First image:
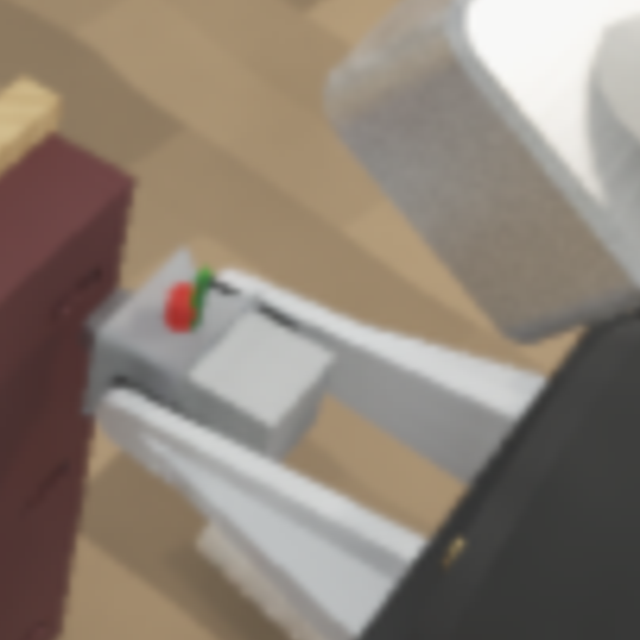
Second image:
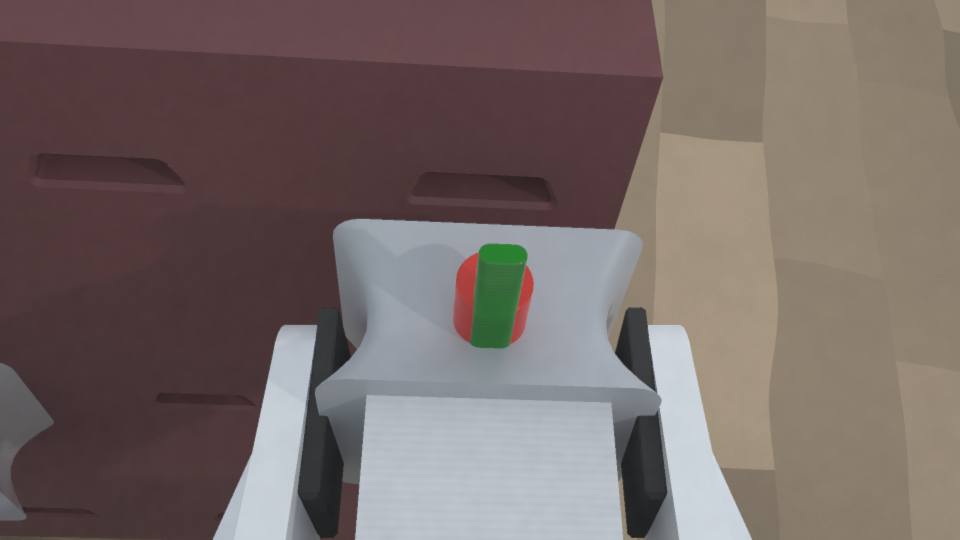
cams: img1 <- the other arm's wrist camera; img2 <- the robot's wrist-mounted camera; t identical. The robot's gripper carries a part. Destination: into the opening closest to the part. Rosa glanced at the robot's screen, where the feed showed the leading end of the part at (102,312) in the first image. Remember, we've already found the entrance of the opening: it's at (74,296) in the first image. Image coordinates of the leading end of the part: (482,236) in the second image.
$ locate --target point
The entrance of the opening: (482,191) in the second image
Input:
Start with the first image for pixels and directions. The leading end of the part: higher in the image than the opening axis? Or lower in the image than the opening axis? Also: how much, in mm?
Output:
0.0 mm

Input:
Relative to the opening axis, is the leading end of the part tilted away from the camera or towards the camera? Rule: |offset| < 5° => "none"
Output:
none

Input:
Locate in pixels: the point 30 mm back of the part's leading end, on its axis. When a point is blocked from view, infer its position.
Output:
(276,413)

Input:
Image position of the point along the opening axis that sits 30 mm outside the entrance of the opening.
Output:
(246,396)

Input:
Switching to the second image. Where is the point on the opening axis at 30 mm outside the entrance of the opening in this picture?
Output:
(481,518)

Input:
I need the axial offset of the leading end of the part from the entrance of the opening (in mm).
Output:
5.0 mm

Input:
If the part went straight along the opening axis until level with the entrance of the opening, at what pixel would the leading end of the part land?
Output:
(482,191)

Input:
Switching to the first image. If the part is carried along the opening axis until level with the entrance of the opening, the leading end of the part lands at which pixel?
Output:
(74,296)

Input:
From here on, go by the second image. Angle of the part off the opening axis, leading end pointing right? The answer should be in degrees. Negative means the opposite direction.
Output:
0
